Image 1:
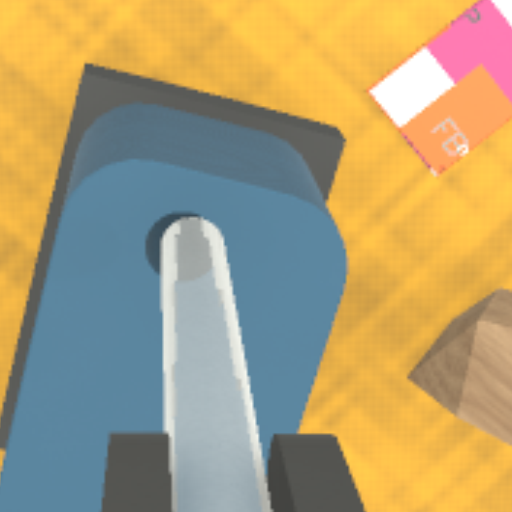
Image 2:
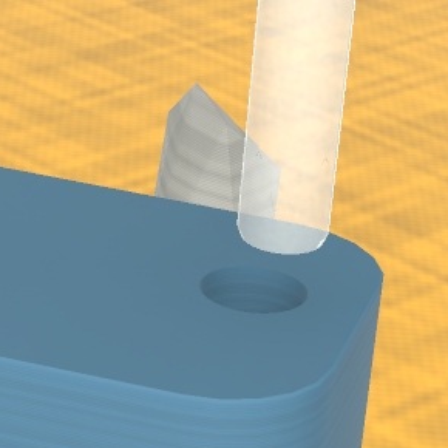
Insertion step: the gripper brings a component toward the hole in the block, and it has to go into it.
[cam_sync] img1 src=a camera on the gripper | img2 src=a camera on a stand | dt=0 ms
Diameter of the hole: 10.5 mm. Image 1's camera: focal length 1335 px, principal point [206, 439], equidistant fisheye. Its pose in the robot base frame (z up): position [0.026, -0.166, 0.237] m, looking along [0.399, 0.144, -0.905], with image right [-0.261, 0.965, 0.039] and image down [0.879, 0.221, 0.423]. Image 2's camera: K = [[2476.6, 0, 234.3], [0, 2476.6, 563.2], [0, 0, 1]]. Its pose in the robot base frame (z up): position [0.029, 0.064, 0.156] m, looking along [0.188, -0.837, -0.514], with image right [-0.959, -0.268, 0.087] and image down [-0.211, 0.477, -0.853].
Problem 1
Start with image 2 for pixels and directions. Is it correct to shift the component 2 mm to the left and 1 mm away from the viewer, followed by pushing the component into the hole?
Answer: Yes. It's already straight, so go ahead.
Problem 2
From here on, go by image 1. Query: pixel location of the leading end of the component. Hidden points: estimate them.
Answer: [192, 245]
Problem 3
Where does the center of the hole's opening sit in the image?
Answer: [182, 247]
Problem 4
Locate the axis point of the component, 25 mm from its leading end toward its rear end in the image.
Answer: [198, 305]
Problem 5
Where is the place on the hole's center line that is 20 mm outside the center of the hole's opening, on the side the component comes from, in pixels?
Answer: [185, 292]
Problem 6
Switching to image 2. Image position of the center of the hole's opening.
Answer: [253, 289]
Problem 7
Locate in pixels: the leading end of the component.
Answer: [281, 236]
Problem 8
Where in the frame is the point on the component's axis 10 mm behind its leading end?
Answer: [292, 137]
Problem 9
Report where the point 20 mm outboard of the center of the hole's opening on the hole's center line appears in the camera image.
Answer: [273, 92]
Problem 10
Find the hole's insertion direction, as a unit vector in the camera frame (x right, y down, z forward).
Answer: [-0.09, 0.85, 0.51]
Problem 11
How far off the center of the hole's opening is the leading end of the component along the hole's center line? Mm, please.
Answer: 6 mm
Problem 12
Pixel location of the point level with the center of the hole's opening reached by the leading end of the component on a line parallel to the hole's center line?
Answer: [275, 296]
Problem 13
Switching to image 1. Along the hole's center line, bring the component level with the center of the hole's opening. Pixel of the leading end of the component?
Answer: [191, 233]
